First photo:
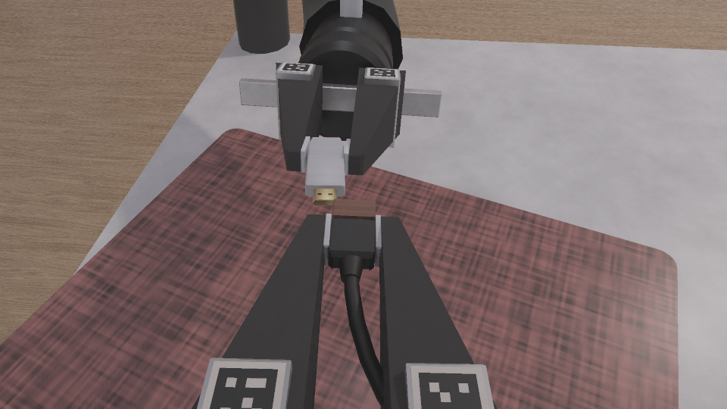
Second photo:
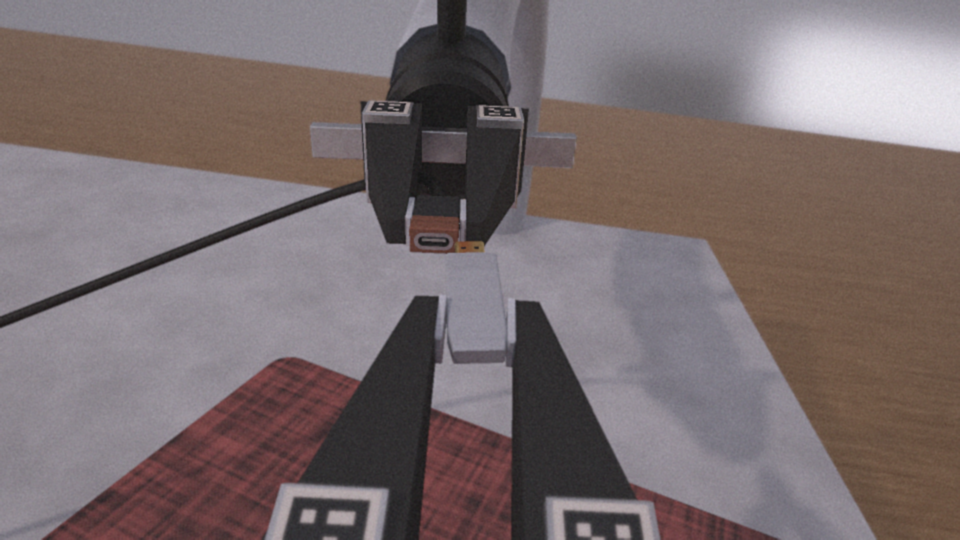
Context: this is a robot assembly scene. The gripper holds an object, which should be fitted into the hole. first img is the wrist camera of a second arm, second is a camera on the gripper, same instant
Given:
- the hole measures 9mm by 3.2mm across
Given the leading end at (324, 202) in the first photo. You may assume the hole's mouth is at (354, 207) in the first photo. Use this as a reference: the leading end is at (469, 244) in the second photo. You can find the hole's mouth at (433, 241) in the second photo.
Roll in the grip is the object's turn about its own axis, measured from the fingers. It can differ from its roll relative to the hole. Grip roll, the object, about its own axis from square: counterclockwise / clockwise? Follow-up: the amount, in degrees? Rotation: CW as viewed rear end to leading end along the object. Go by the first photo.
0.2° counterclockwise
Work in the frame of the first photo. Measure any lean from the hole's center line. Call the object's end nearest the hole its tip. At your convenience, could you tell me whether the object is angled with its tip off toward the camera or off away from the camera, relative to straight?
Toward
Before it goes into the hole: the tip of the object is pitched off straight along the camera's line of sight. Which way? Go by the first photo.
Toward the lens
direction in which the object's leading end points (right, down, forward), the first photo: [0.05, 0.59, -0.81]
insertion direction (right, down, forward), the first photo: [-0.02, 0.69, -0.72]
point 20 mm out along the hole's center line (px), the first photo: (356, 169)
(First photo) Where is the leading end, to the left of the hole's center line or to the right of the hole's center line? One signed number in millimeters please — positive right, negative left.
-10.1
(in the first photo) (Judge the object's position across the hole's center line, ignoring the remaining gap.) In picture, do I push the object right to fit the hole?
Yes
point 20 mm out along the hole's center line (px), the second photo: (428, 278)
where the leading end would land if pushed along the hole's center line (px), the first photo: (324, 205)
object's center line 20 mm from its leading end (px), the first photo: (325, 171)
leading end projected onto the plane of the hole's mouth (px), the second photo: (469, 242)
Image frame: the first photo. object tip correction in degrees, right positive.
-3.7
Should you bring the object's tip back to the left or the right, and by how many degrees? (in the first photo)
The left, 3.7°
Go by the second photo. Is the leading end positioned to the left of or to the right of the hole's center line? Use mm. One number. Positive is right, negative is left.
10.1
